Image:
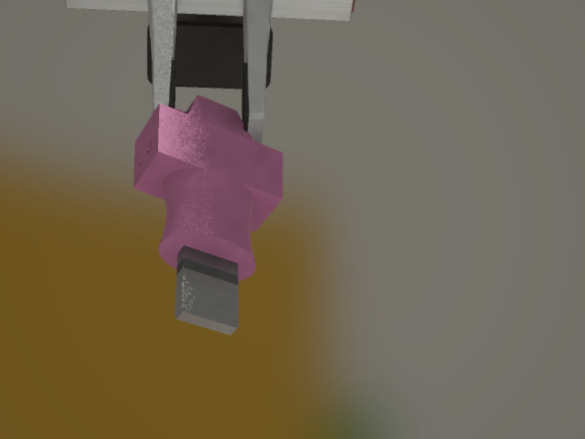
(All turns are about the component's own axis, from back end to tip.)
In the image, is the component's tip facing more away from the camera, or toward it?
toward
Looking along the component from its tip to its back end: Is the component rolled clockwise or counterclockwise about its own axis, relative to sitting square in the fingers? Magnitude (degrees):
clockwise, 26°
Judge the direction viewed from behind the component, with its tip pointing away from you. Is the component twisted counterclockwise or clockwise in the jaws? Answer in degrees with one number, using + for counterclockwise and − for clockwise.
26
